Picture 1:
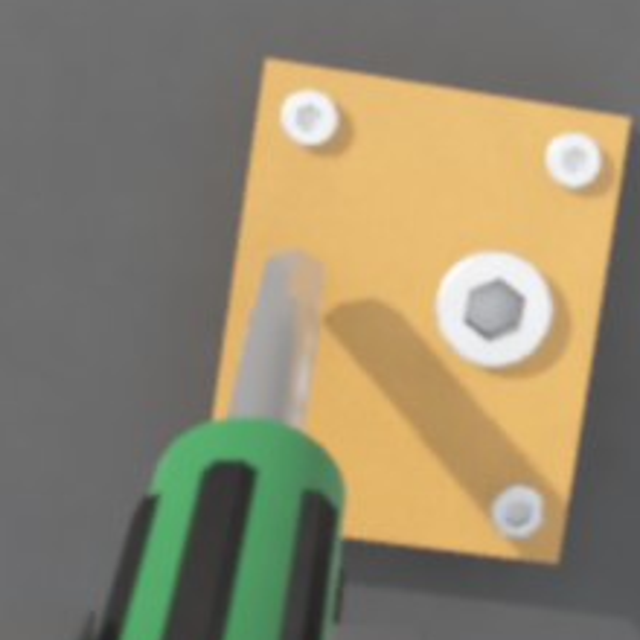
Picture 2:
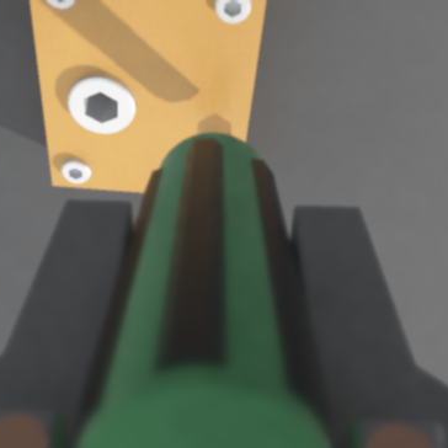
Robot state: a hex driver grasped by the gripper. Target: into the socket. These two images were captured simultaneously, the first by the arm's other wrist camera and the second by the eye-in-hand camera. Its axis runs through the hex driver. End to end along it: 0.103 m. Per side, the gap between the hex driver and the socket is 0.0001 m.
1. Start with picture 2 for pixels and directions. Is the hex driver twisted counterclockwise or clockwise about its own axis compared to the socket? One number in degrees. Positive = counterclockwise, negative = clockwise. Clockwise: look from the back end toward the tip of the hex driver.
+4
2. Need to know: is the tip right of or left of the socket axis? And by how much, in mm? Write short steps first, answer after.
Tip at [214, 131], socket at [101, 108]
Gap along the axis ≈ 2.9 mm
Pushed straight in, it lands at [214, 122]
Its miss has a component of 114.5 px right
Scale that way ≈ 5.31 px/mm
Offset = 114.5 / 5.31 = 21.6 mm
Final answer: 21.6 mm right
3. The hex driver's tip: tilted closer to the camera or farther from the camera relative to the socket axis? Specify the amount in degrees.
25° farther
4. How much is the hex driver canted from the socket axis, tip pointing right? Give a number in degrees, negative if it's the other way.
+3
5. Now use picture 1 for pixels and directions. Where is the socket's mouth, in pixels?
[494, 310]
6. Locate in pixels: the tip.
[295, 273]
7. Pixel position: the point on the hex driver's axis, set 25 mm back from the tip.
[266, 413]
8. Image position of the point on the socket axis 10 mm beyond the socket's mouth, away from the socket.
[499, 322]
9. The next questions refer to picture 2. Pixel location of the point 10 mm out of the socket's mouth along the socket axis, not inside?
[94, 142]
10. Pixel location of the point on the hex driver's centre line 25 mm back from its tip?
[213, 167]
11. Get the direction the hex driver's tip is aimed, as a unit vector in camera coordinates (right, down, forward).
[0.02, -0.42, 0.91]
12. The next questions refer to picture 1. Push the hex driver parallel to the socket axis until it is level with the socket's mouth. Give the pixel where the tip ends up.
[296, 270]
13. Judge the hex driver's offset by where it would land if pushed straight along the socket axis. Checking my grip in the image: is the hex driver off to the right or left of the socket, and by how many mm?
Left, 21.1 mm
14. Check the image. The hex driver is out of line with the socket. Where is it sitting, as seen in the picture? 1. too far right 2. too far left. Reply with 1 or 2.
2
